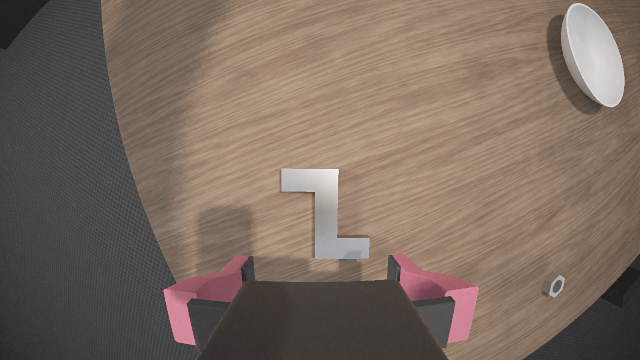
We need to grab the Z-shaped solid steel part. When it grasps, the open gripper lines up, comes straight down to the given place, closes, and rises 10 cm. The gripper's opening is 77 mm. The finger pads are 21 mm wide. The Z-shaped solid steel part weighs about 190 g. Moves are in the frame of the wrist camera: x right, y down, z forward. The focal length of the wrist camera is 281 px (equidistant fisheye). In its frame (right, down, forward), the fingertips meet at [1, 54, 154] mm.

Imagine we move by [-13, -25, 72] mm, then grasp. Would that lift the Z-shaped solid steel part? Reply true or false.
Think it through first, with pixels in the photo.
Open fingertips: [258, 214] and [352, 214]
Their height above the table: 7 mm
Way in: clear.
The fingers overlap it by 4 mm from their tips.
Width at the pads: 17 mm
Once gripped, the pads press on it head-on.
Weight: about 190 g
Center of mass: [326, 214], 1 mm horizontally from the middle of where it's gripped
The pads can hold that.
Answer: true
